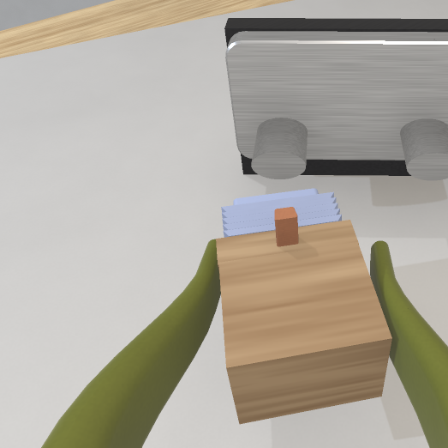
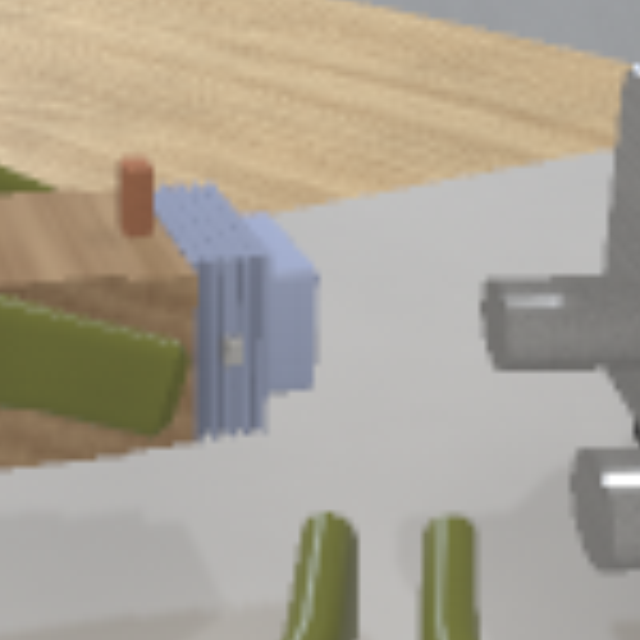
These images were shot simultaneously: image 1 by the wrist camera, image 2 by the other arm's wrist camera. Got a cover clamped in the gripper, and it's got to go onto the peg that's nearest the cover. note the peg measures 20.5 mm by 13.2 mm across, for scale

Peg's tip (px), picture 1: [278, 165]
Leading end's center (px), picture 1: [277, 215]
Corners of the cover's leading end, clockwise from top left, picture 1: [232, 198], [317, 187], [317, 230], [239, 241]
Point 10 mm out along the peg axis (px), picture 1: [276, 183]
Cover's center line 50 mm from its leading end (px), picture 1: [305, 353]
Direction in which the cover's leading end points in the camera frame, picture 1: [-0.19, -0.66, 0.73]
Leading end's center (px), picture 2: [289, 298]
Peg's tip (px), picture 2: [494, 324]
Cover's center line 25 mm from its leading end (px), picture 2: [124, 313]
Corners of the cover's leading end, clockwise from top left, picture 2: [266, 209], [319, 270], [314, 392], [262, 322]
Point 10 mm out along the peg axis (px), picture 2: [431, 325]
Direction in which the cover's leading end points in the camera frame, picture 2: [0.92, -0.10, 0.37]
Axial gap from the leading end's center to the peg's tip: 32.0 mm
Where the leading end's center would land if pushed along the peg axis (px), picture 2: [500, 295]
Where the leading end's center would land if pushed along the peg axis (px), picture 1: [283, 153]
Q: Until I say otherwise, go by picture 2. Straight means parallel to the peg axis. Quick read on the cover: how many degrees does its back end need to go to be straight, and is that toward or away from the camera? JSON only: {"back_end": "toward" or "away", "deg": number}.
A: {"back_end": "away", "deg": 11}
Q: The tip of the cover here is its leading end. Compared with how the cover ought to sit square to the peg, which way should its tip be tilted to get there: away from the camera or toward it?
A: Toward it
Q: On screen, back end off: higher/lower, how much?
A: Lower, 4°
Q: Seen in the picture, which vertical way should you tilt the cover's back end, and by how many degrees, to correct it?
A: Up, 4°
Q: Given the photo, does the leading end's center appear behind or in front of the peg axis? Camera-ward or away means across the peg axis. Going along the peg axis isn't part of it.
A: In front
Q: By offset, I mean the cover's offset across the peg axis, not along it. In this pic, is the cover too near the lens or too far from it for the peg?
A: Too near
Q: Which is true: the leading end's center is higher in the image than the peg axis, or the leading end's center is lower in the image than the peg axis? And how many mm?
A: Higher, 4.4 mm
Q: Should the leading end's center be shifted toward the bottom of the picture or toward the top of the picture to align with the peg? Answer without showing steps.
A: Down
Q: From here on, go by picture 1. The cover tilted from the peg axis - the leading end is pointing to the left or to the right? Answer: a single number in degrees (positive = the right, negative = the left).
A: -12
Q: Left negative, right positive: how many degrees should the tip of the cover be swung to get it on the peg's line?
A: 12°
